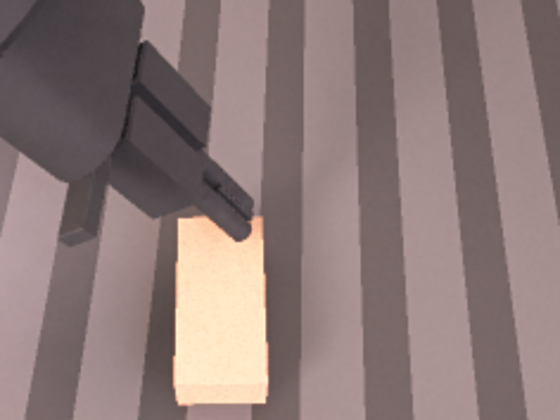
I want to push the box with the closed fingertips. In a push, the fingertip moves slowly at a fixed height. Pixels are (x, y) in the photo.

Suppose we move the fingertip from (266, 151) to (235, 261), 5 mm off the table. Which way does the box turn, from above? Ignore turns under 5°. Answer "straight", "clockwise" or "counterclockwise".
straight
